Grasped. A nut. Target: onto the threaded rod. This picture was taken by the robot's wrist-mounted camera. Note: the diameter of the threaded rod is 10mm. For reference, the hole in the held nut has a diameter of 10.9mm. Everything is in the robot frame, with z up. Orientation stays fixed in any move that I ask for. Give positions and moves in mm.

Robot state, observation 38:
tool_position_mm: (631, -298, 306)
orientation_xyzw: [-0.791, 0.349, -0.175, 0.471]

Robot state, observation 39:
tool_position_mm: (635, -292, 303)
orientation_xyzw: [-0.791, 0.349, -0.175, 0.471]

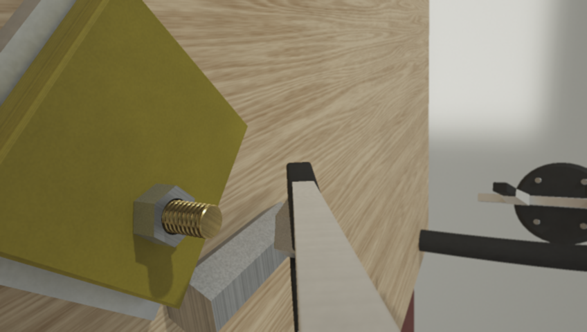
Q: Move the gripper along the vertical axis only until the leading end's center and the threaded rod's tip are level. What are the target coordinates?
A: (635, -292, 286)

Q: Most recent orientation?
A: [-0.791, 0.349, -0.175, 0.471]

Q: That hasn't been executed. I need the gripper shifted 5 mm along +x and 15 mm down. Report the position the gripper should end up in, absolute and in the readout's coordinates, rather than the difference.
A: (640, -292, 288)
